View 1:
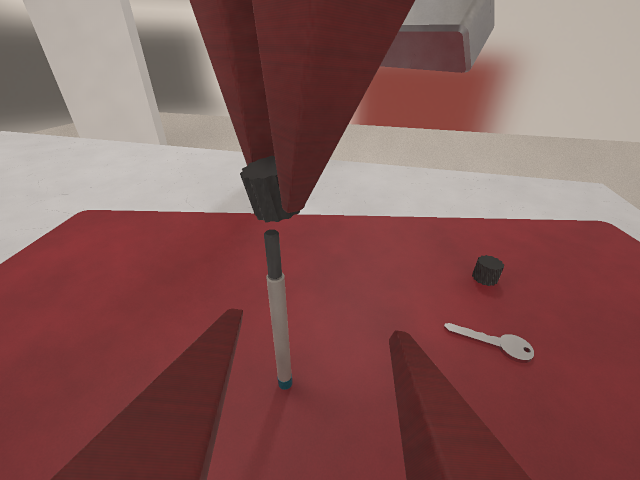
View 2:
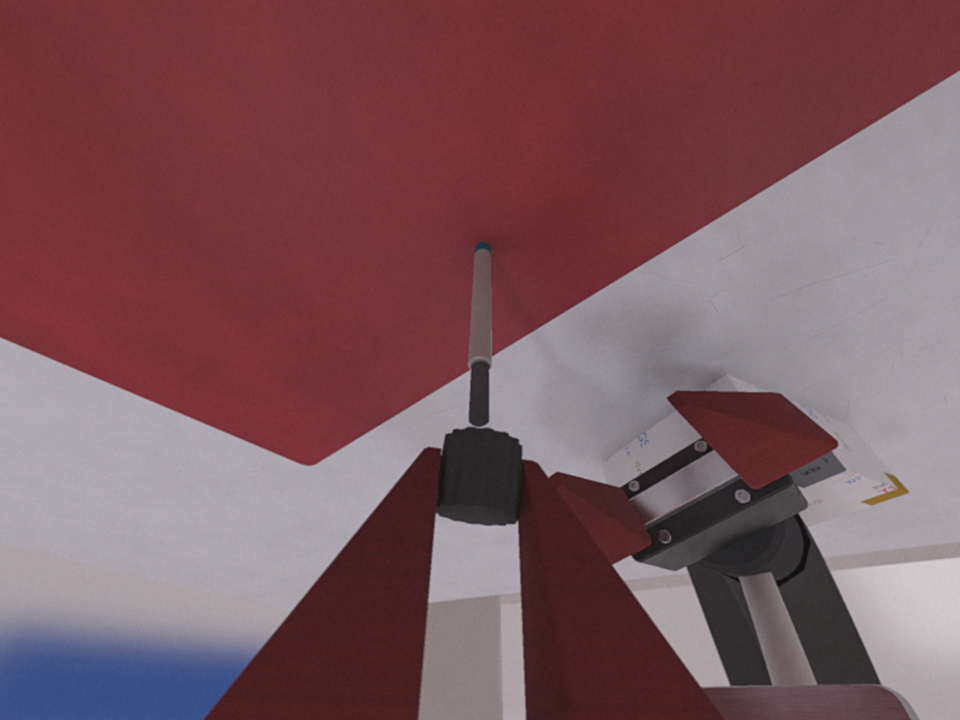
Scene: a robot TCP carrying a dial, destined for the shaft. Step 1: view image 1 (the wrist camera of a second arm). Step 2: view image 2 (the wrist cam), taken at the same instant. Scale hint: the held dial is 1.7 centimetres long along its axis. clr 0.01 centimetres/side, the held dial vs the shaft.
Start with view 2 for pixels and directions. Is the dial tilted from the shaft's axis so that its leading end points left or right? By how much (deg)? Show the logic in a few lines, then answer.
Leading end at (483, 443)
10 mm back along its center line: (478, 485)
If it were straight, that would be at (482, 482)
The difference has a component of 4.1 px left
At about 4.42 px/mm, that's 4.1 / 4.42 = 0.9 mm
Its rear end leans asin(0.9 / 10) = 5° that way, so its leading end points right
=> 5 deg right
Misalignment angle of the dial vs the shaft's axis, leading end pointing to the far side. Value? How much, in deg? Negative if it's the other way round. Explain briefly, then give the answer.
If it were straight, the dial would be seen about 58° from end-on
It's seen about 68° from end-on
Its rear end leans 68 - 58 = 10° to the far side, so its leading end points to the near side
=> -10
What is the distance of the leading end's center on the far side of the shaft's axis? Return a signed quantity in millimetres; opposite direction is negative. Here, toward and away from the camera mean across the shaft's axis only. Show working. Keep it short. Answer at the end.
View 2: leading end at (483, 443), shaft at (478, 422)
View 1: leading end at (280, 207), shaft at (271, 232)
Let g be the gap along the axis, d the offset away from view 2's camera, and s the offset to the right in view 2
s ≈ 1.2 mm
In view 2 it looks 5.1 mm out along the axis: 0.81 g + 0.58 d = 5.1
In view 1 it looks 8.8 mm out along the axis: 0.86 g - 0.3 d - 0.42 s = 8.8
Solving: g = 9.3 mm, d = -4.2 mm
=> -4.2
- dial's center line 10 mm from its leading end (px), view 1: (272, 183)
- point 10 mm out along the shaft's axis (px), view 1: (269, 208)
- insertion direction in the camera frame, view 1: [-0.01, 0.84, 0.54]
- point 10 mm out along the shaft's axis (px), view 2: (478, 455)
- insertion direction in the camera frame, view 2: [0.02, -0.70, 0.72]
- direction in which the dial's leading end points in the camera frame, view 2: [0.11, -0.81, 0.58]
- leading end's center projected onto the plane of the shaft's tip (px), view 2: (483, 412)
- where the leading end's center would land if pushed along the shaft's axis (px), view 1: (281, 229)
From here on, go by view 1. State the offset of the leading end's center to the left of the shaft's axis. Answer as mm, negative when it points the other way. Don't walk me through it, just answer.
-4.1
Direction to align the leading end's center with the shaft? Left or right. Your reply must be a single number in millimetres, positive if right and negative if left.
-4.1
